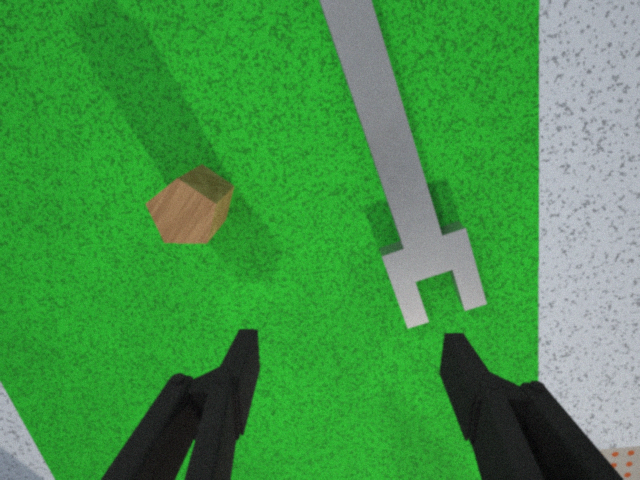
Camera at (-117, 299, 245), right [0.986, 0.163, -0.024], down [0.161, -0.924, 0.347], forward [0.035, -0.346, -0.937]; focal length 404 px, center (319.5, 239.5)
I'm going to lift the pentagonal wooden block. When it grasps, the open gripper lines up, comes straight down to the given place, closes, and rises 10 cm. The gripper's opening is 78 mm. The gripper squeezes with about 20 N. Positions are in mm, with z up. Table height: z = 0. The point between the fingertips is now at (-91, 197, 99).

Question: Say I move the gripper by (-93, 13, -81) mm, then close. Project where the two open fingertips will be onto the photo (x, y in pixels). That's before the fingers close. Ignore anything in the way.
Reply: (130, 226) and (260, 228)

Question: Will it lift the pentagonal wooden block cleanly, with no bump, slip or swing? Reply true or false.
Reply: true

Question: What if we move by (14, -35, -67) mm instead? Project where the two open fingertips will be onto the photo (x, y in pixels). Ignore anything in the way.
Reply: (293, 335) and (419, 337)

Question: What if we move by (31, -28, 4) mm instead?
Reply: (319, 417) and (495, 421)

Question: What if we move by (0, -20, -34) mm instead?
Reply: (265, 342) and (414, 345)

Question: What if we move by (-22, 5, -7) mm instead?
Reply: (213, 324) and (391, 327)
